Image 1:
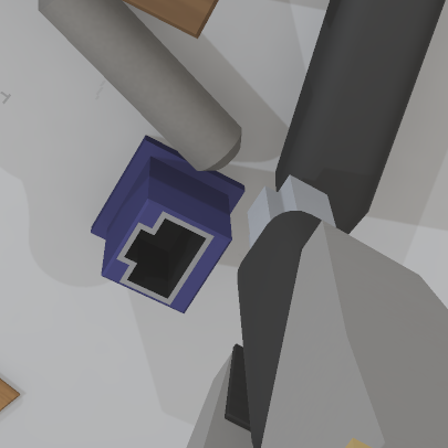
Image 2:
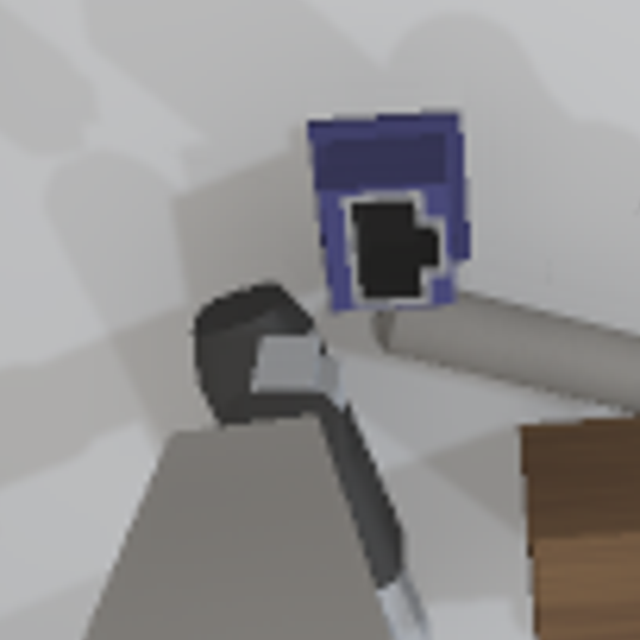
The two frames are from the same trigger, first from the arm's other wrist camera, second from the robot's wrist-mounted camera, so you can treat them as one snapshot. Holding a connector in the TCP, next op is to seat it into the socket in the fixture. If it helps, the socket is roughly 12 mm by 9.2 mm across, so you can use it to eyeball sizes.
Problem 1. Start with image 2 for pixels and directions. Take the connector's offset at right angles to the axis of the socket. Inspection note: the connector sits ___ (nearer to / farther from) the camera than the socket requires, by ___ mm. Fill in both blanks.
Farther from, 18 mm

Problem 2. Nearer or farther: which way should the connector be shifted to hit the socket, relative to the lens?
Nearer
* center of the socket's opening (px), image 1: (166, 259)
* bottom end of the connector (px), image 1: (287, 214)
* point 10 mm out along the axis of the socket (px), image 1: (165, 292)
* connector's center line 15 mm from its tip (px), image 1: (296, 263)
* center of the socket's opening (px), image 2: (387, 250)
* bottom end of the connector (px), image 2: (296, 378)
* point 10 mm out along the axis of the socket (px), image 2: (384, 290)
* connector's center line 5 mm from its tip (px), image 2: (292, 400)
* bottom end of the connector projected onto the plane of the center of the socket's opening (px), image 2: (296, 377)
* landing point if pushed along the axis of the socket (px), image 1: (287, 214)
